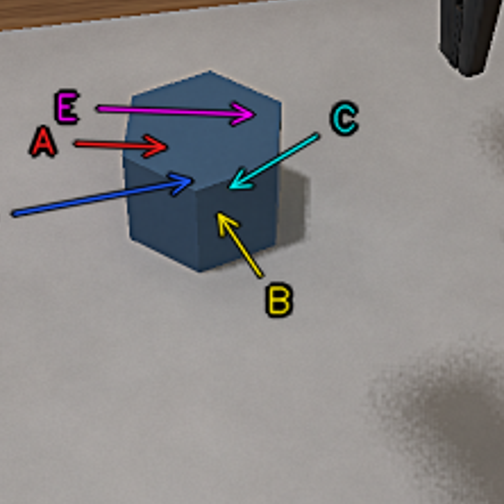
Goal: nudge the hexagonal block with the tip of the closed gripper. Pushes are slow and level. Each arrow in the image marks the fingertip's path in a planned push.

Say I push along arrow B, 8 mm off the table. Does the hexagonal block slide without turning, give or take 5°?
Yes
